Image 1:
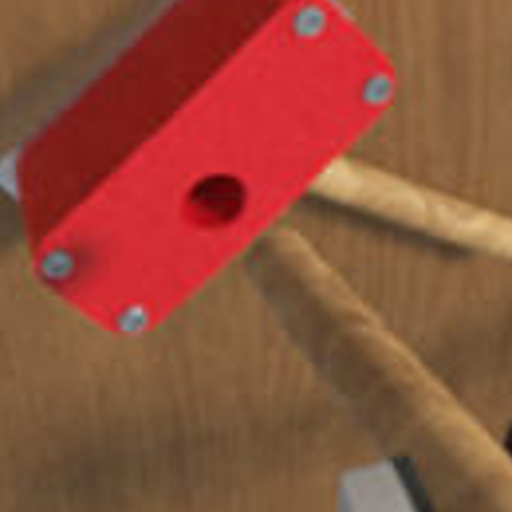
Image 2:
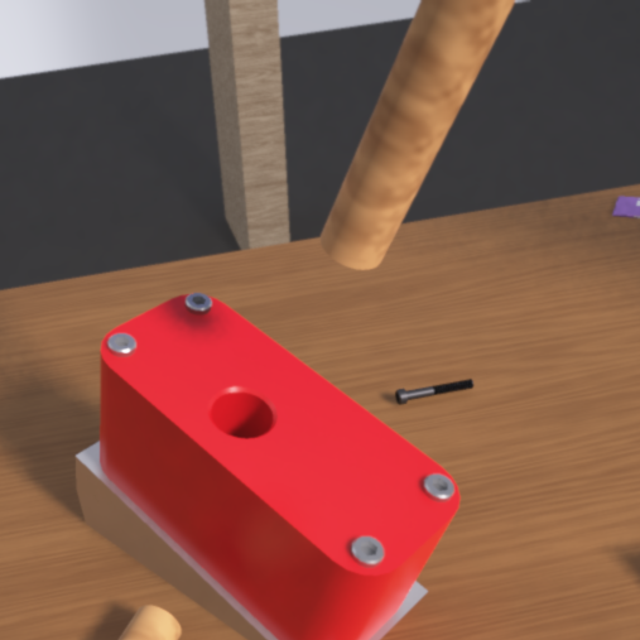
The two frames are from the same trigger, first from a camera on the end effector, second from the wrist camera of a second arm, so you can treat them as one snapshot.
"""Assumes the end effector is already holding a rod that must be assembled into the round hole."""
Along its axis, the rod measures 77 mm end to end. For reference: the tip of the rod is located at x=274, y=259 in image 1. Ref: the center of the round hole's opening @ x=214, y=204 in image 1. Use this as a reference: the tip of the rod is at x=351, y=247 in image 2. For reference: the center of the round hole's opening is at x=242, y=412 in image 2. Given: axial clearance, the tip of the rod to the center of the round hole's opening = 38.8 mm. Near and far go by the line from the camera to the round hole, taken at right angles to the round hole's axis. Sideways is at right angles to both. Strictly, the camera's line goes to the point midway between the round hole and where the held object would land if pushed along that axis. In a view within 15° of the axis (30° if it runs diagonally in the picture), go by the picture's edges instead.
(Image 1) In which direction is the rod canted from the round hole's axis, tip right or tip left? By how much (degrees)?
Left, 5°

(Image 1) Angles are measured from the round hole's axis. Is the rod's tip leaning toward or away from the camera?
It's leaning away from the camera.

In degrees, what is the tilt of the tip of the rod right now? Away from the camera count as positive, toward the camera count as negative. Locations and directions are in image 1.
+5°

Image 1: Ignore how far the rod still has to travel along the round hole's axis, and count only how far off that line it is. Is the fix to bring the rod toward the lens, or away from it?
Away from the lens, 11.6 mm.

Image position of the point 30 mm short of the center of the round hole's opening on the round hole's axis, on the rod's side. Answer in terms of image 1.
x=262, y=290

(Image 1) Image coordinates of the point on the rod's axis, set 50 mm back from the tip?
x=420, y=430

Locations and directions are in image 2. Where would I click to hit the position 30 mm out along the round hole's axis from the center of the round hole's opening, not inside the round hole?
x=268, y=290

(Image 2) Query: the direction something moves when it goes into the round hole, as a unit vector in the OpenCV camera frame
[-0.12, 0.64, 0.76]

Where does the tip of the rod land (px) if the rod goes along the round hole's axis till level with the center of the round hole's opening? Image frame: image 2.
x=303, y=410

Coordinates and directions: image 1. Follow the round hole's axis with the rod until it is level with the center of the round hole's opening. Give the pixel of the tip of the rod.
x=209, y=148
